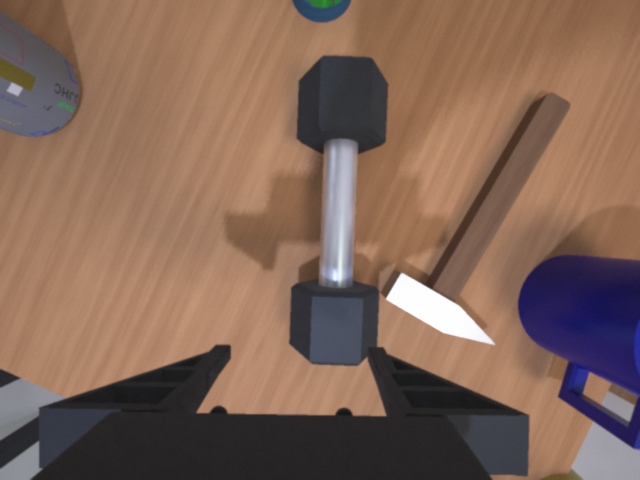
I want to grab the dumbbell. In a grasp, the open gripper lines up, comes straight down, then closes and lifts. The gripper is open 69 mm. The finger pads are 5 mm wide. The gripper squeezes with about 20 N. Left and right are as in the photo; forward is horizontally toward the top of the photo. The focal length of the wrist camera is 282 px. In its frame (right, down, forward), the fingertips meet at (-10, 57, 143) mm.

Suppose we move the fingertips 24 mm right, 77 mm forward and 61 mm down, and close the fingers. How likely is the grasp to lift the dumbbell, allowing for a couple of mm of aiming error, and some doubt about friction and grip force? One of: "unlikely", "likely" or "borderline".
borderline
